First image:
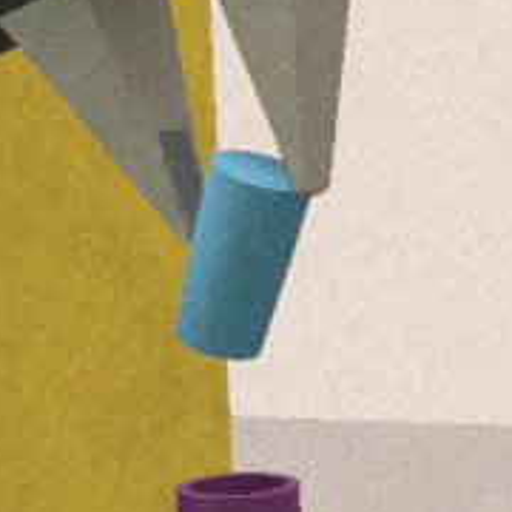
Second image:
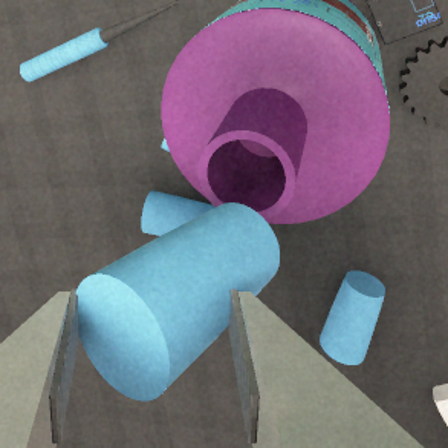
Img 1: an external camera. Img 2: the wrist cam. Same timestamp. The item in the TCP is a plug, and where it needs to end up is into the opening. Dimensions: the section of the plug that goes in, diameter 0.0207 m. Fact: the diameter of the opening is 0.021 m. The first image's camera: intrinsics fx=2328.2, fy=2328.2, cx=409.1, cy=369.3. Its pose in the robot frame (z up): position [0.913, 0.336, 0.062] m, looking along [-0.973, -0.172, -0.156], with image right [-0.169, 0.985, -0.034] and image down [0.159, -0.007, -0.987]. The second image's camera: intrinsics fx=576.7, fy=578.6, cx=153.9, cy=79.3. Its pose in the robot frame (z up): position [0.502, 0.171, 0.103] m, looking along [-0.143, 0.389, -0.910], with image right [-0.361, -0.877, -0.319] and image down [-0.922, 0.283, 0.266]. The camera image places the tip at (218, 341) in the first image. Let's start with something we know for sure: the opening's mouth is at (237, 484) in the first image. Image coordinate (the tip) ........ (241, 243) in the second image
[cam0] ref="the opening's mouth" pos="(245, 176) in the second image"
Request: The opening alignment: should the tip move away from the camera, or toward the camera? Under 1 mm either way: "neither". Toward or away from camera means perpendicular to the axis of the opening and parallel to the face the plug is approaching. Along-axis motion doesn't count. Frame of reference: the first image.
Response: Toward
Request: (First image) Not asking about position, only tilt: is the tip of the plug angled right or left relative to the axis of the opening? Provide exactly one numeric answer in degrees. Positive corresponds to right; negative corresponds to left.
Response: -16
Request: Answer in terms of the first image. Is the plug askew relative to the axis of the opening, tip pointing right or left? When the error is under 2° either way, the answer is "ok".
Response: Left
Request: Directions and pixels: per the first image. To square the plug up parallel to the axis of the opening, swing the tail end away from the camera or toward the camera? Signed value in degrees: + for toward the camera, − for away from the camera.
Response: -14
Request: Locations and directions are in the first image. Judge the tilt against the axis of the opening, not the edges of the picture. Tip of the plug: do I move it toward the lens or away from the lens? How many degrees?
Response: Toward the lens, 14°
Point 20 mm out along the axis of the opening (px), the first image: (233, 390)
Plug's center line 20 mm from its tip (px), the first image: (240, 253)
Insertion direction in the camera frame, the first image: [0.03, 0.99, 0.16]
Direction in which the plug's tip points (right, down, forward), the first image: [-0.27, 0.89, 0.36]
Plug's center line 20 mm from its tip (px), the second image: (185, 286)
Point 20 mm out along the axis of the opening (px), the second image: (230, 212)
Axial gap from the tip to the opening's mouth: 30.1 mm
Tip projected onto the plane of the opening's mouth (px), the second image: (262, 184)
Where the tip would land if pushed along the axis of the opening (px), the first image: (224, 481)
